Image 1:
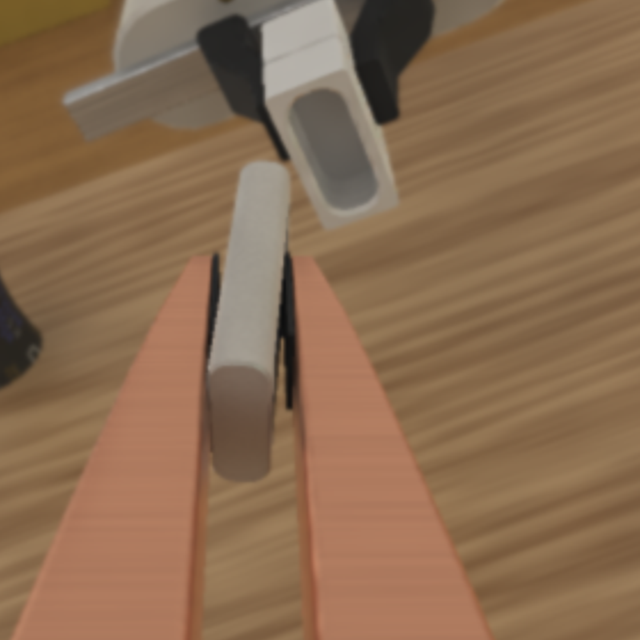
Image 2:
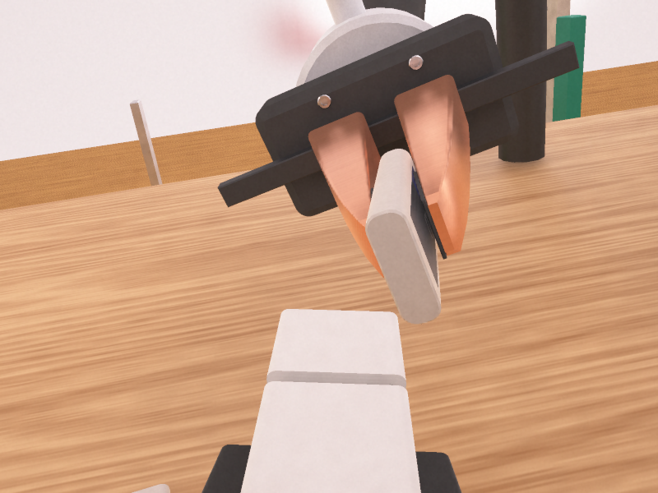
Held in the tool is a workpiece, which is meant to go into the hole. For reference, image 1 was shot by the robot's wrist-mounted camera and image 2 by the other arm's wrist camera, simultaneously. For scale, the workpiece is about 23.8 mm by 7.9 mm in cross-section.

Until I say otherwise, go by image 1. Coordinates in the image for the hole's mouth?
(335, 154)
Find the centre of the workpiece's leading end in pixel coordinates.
(264, 222)
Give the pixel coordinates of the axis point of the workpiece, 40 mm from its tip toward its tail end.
(242, 409)
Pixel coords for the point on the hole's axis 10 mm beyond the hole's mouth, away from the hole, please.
(339, 183)
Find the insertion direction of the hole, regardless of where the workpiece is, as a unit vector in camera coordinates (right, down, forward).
[-0.02, -0.65, 0.76]
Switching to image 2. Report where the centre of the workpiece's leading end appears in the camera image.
(403, 270)
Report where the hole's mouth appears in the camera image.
(337, 403)
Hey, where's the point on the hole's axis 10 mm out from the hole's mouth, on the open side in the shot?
(339, 362)
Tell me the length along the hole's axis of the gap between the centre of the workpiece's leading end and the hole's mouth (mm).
26.5 mm
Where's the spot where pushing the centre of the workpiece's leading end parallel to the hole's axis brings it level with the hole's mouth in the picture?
(419, 358)
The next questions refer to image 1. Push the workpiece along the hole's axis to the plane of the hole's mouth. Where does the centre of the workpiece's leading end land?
(262, 139)
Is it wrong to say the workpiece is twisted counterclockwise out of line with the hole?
Yes
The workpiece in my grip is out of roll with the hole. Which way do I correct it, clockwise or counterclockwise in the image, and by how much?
Counterclockwise, by 24°.
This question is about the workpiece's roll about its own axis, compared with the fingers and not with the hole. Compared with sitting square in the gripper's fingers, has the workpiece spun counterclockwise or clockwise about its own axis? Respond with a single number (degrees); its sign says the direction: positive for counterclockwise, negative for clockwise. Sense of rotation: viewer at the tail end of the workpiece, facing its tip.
0
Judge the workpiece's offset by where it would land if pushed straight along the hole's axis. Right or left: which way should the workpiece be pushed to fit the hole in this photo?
It should be pushed to the right.
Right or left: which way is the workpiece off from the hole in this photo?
It's off to the left.
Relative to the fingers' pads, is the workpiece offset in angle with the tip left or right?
right
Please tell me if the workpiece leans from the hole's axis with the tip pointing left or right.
right
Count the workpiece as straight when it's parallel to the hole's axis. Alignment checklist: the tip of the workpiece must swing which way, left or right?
left
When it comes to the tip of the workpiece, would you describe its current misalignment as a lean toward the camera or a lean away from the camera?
Toward
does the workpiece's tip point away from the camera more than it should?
no
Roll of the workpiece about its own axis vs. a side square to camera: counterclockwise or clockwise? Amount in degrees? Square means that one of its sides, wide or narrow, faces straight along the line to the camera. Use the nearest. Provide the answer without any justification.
counterclockwise, 5 deg
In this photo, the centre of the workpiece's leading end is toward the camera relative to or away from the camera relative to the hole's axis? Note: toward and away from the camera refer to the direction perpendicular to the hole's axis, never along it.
toward
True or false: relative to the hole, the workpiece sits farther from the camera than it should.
False
